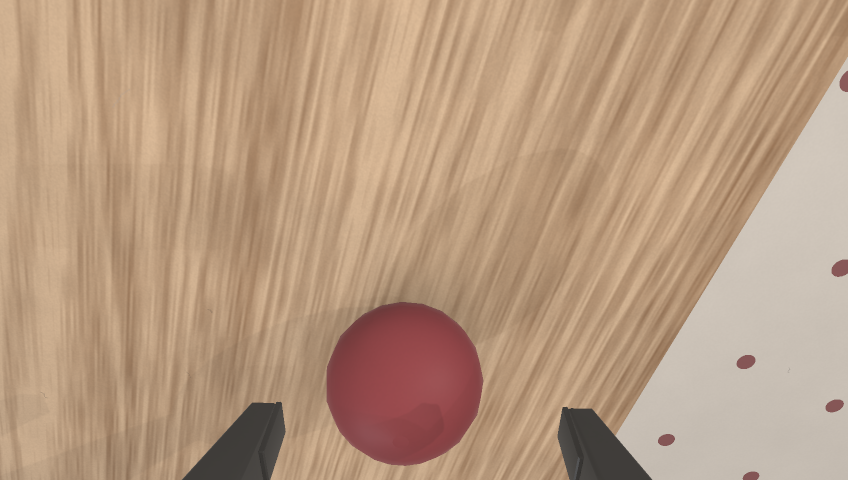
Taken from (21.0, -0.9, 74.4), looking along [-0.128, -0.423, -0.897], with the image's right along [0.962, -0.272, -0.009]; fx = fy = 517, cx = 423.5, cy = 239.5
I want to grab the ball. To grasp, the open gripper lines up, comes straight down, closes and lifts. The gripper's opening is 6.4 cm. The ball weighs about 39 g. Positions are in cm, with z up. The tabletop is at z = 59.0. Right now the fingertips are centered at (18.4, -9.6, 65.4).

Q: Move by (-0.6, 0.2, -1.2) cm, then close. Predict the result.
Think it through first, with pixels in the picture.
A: Open fingertips: (271, 381) and (524, 385)
Their height above the table: 5.3 cm
Way in: clear.
Between the pads: nothing. They close 1.2 cm short of it.
Answer: The fingers miss it, and close on air.
